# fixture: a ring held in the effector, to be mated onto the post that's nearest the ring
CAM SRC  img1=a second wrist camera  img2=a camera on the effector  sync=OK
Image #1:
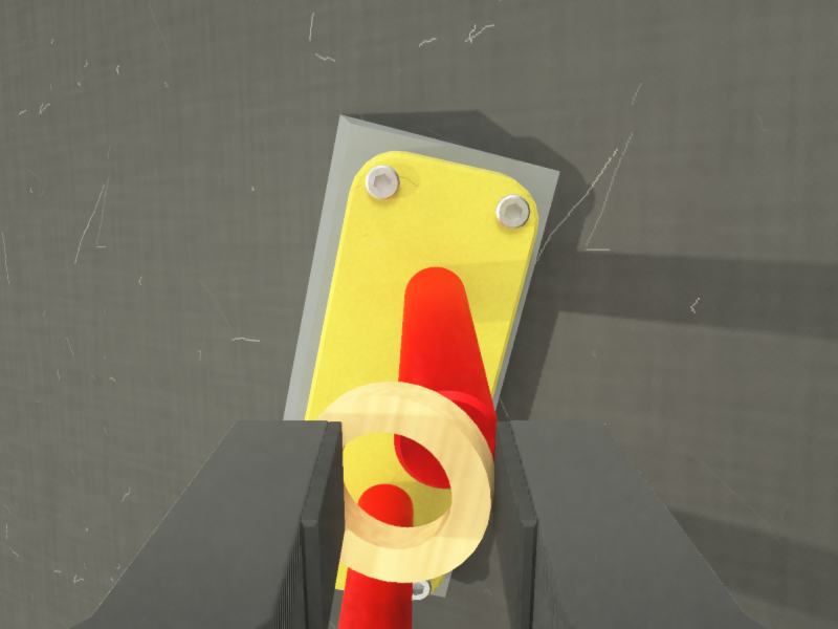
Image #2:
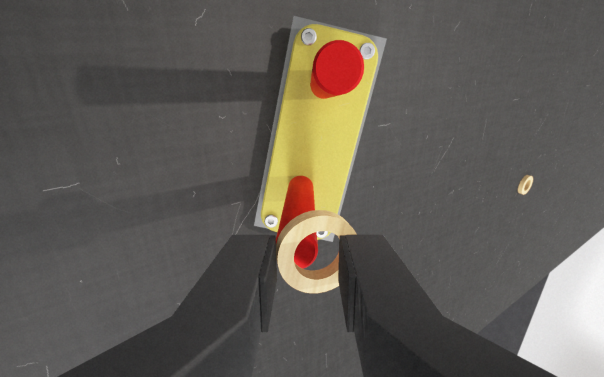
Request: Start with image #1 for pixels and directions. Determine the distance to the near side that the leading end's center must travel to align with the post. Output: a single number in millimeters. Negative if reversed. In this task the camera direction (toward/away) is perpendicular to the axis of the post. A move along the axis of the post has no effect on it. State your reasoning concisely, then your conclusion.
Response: Image #1: leading end at [399, 472], post at [447, 443]
Image #2: leading end at [315, 247], post at [295, 251]
Let g be the gap along the axis, d the offset away from image #1's camera, and s the offset to the right in image #1
s ≈ -5.0 mm
In image #1 it looks 2.5 mm out along the axis: 0.43 g + 0.9 d + 0.07 s = 2.5
In image #2 it looks -1.2 mm out along the axis: 0.45 g - 0.89 d + 0.09 s = -1.2
Solving: g = 2.4 mm, d = 2.0 mm
So: 2.0
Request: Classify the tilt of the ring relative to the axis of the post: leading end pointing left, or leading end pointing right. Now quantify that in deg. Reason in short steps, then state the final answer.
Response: Leading end at [399, 472]
10 mm back along its center line: [371, 522]
If it were straight, that would be at [396, 525]
The difference has a component of 25.2 px left
At about 11.17 px/mm, that's 25.2 / 11.17 = 2.3 mm
Its rear end leans asin(2.3 / 10) = 13° that way, so its leading end points right
So: 13° right
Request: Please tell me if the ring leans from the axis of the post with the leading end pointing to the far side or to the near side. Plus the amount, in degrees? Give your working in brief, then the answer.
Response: Leading end at [399, 472]
10 mm back along its center line: [371, 522]
If it were straight, that would be at [396, 525]
The difference has a component of 1.7 px to the near side
At about 9.91 px/mm, that's 1.7 / 9.91 = 0.2 mm
Its rear end leans asin(0.2 / 10) = 1° that way, so its leading end points to the far side
So: 1° to the far side
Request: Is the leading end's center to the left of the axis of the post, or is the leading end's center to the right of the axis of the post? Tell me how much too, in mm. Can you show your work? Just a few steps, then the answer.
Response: Leading end at [399, 472], post at [447, 443]
Gap along the axis ≈ 2.3 mm
Pushed straight on, it lands at [400, 462]
Its miss has a component of 47.7 px left
Scale that way ≈ 9.54 px/mm
Offset = 47.7 / 9.54 = 5.0 mm
So: 5.0 mm left
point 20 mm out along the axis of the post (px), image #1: [456, 555]
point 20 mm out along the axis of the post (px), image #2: [292, 299]
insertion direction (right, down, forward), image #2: [0.00, -0.27, 0.96]
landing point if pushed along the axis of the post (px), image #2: [315, 243]
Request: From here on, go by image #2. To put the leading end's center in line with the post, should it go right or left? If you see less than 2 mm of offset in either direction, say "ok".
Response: left
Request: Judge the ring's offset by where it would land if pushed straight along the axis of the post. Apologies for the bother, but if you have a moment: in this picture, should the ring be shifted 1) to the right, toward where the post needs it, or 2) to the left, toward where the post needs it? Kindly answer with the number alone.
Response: 2
